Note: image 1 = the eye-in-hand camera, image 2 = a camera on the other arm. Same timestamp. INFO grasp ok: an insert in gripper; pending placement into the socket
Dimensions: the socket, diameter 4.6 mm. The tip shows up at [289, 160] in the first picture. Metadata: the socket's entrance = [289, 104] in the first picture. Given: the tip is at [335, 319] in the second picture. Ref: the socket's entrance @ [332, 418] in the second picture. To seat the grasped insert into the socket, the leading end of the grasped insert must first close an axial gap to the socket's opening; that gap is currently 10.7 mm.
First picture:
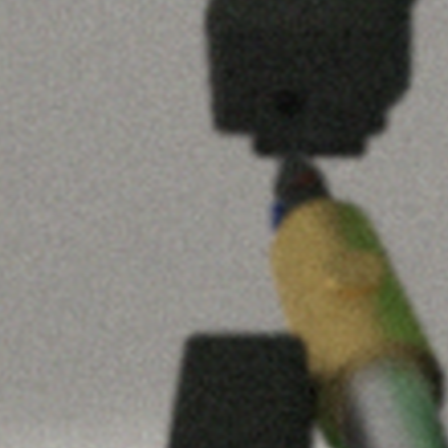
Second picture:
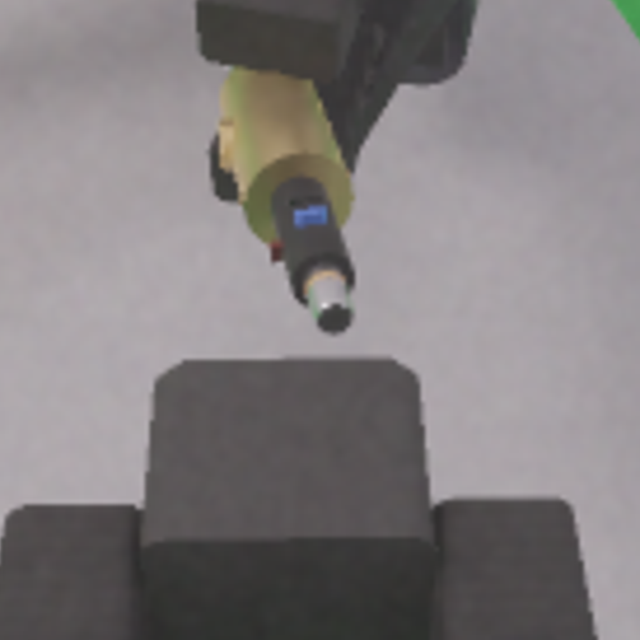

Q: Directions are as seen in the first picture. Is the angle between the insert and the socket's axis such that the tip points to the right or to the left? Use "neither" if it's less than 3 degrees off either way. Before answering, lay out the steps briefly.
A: Tip at [289, 160]
30 mm back along its center line: [344, 304]
If it were straight, that would be at [257, 355]
The difference has a component of 77.7 px to the right
At about 9.64 px/mm, that's 77.7 / 9.64 = 8.1 mm
Its tail end leans asin(8.1 / 30) = 16° that way, so its tip points to the left
Answer: left
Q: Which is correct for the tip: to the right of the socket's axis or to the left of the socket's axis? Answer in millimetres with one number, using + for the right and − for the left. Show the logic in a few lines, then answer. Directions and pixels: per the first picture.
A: Tip at [289, 160], socket at [289, 104]
Gap along the axis ≈ 10.7 mm
Pushed straight in, it lands at [297, 108]
Its miss has a component of 8.6 px to the right
Scale that way ≈ 7.26 px/mm
Offset = 8.6 / 7.26 = 1.2 mm
Answer: 1.2
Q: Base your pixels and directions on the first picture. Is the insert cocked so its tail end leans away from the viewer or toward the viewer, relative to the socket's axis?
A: toward
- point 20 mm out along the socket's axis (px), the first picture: [271, 208]
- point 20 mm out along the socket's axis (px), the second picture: [325, 232]
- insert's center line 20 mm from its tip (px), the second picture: [299, 203]
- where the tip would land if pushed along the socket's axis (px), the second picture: [339, 425]
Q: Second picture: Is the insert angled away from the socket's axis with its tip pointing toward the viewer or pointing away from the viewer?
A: toward
